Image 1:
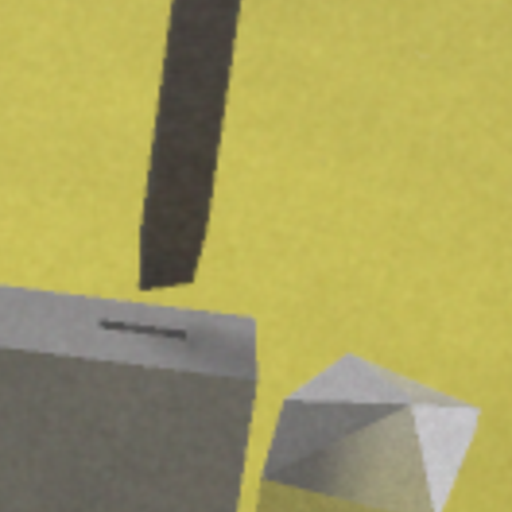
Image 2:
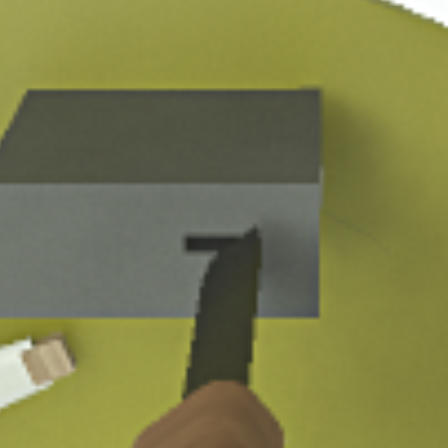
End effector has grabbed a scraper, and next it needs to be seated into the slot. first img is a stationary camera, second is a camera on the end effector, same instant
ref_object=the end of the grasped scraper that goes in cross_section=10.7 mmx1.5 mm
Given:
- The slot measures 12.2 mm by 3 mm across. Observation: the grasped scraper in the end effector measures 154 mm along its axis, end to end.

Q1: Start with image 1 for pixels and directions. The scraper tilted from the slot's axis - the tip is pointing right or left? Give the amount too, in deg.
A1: 0°

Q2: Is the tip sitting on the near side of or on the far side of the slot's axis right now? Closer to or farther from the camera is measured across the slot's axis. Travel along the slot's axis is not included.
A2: far side

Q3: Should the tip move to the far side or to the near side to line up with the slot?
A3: near side

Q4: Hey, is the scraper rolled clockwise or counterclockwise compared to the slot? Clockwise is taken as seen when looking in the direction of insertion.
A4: counterclockwise

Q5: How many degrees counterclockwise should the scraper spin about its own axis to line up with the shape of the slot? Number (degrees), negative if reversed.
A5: -38
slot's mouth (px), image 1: [142, 329]
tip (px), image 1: [165, 286]
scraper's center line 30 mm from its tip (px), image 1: [195, 80]
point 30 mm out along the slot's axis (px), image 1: [171, 124]
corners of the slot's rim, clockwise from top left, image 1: [98, 319], [186, 330], [186, 339], [97, 327]
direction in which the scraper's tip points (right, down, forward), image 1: [-0.10, 0.93, 0.36]
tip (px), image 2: [234, 243]
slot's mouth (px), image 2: [221, 243]
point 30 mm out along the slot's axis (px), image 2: [210, 315]
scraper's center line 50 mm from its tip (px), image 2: [217, 375]
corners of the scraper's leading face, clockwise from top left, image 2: [211, 258], [255, 225], [258, 228], [214, 262]
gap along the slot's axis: 6 mm
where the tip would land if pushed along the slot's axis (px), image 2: [236, 230]
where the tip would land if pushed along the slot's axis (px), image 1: [160, 325]
